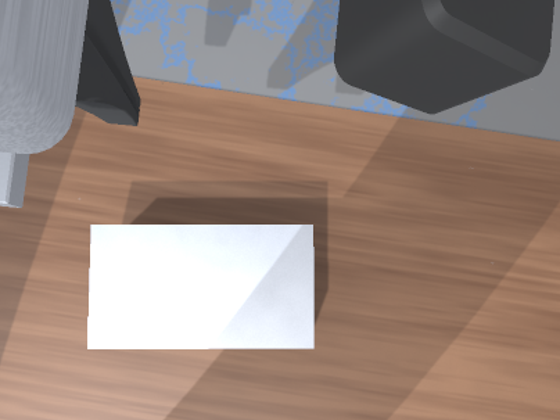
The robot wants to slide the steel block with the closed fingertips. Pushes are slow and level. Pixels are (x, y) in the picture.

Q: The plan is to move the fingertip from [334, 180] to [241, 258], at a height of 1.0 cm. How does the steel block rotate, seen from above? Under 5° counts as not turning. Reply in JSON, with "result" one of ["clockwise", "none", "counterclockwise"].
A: {"result": "clockwise"}
